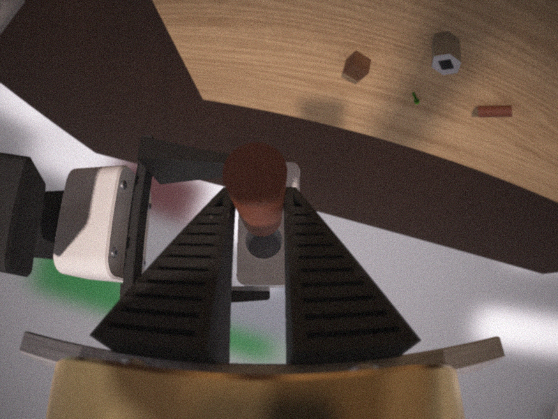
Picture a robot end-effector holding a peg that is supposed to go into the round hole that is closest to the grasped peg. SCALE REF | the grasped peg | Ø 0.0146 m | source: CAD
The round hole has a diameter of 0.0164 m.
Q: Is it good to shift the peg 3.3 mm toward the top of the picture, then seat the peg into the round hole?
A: Not yet. That move goes the wrong way. Tilt the peg's tail end 4° toward the top of the picture, pivoting on its tip. Move the peg 3.3 mm toward the bottom of the picture. Then slide it straight in.
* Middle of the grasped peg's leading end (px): (262, 216)
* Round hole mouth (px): (263, 240)
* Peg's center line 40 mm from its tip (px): (255, 178)
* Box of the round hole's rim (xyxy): [245, 222, 282, 258]
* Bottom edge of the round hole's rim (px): (263, 258)
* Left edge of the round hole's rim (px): (245, 240)
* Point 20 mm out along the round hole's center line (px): (262, 229)
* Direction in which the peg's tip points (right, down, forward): [-0.02, 0.25, 0.97]
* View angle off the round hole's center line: 12°
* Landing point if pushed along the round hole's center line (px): (263, 233)
